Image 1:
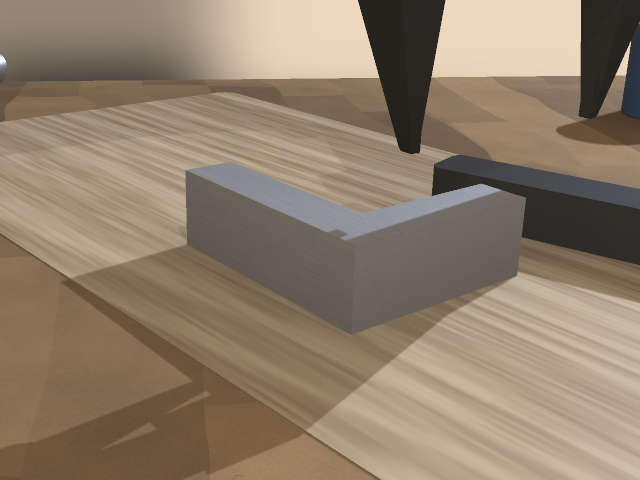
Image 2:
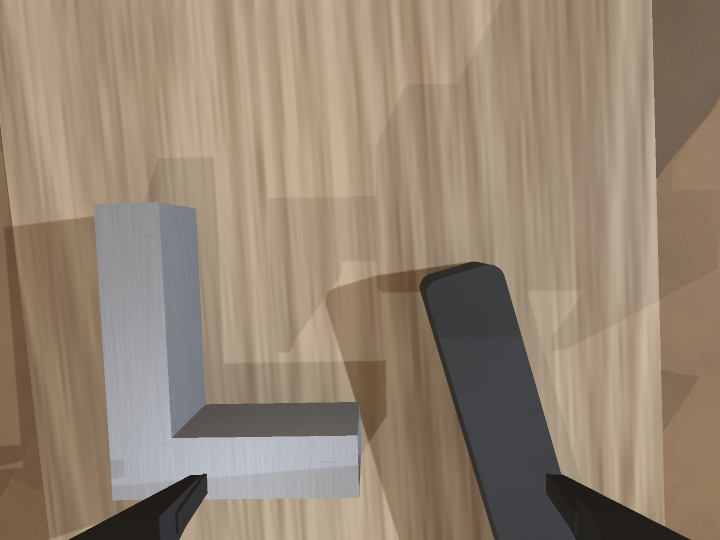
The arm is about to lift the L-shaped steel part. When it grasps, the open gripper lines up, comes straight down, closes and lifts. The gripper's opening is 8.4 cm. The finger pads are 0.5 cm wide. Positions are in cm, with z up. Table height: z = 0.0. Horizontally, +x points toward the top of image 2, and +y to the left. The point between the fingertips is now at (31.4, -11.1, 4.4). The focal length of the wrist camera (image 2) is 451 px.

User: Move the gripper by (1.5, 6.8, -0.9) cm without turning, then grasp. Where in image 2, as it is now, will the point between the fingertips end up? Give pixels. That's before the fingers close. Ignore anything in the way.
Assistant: (124, 406)

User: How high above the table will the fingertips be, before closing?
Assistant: 3.5 cm

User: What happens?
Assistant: The fingers miss it, and close on air.

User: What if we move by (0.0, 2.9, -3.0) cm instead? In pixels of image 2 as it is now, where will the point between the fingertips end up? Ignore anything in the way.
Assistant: (283, 431)
